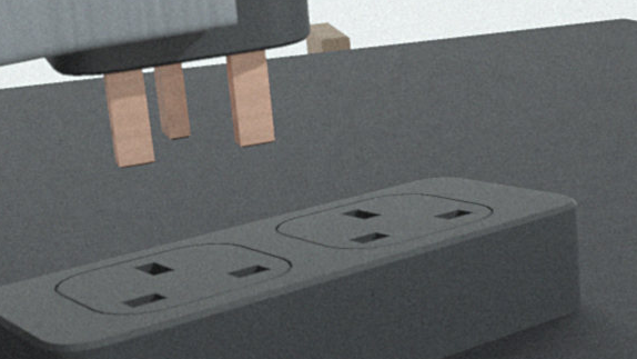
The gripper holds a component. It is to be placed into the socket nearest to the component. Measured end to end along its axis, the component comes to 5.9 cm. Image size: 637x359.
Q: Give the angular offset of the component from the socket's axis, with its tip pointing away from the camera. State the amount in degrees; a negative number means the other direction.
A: 4
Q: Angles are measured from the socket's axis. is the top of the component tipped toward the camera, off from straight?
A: yes
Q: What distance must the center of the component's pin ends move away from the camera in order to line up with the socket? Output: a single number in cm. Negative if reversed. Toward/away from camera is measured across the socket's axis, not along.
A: -0.26
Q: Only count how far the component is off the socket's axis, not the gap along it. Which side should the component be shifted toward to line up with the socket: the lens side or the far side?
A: the lens side
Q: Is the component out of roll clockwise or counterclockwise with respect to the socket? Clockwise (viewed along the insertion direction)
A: clockwise
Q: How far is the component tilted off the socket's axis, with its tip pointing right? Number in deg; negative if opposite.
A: 0
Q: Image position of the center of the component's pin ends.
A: (184, 143)
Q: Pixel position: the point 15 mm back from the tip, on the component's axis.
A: (174, 63)
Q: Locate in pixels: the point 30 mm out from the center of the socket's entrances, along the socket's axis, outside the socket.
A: (152, 118)
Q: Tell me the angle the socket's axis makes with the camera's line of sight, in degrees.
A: 74°
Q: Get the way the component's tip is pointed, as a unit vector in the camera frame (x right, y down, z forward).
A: [0.12, 0.95, 0.30]
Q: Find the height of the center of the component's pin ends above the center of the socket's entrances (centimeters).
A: 2.43 cm
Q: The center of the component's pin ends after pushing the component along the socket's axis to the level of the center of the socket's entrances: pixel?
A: (199, 268)
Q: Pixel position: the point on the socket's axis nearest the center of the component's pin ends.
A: (156, 148)
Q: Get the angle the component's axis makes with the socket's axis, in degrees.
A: 4°
